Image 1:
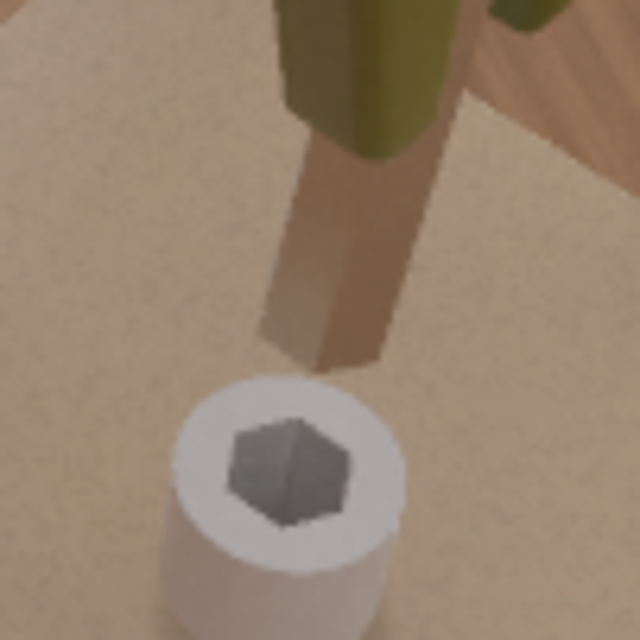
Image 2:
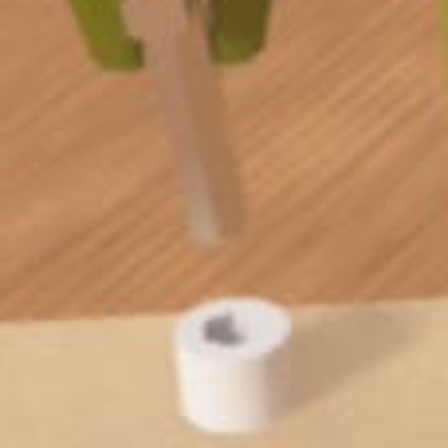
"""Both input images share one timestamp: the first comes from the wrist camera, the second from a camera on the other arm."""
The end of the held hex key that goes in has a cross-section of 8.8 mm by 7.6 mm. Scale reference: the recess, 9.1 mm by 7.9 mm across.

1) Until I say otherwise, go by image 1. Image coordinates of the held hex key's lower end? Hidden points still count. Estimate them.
(320,329)

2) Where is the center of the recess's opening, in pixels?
(289,471)

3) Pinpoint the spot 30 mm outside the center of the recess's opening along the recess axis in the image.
(350,174)

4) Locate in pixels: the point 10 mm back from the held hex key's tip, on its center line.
(352,216)

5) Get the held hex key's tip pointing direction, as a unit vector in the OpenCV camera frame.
[-0.13, 0.74, 0.66]

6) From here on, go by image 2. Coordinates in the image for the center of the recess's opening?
(232,329)

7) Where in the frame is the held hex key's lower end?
(221,230)

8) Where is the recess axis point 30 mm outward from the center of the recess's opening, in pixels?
(213,129)

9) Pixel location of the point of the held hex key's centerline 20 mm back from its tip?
(191,94)

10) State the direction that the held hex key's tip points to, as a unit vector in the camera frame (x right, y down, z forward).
[0.19, 0.83, 0.53]

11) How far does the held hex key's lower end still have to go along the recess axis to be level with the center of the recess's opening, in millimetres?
15.2 mm

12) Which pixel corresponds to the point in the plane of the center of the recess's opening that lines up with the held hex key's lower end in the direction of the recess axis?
(231,328)

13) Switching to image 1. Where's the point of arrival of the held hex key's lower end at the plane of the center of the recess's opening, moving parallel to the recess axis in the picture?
(291,470)

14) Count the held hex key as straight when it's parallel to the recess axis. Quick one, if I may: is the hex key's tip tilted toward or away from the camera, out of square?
Toward
